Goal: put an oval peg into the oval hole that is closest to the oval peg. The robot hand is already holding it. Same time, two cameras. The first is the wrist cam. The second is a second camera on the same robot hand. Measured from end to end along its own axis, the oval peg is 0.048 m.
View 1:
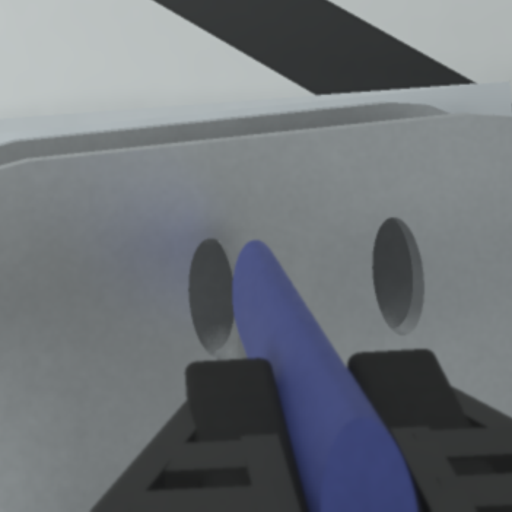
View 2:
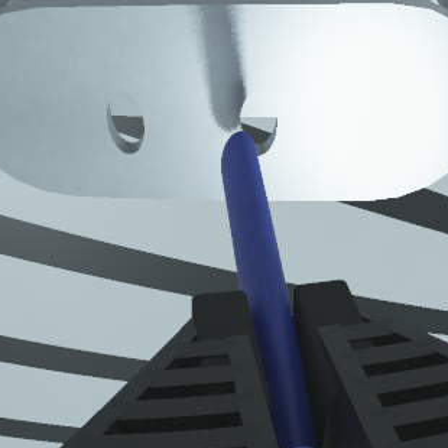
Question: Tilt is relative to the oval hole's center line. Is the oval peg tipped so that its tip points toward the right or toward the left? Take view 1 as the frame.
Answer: Its tip points toward the right.
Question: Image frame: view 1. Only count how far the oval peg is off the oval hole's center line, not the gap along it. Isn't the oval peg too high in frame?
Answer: Yes
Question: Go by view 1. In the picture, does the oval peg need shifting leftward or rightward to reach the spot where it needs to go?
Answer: It needs shifting leftward.
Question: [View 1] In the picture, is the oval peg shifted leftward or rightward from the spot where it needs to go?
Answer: It's shifted rightward.
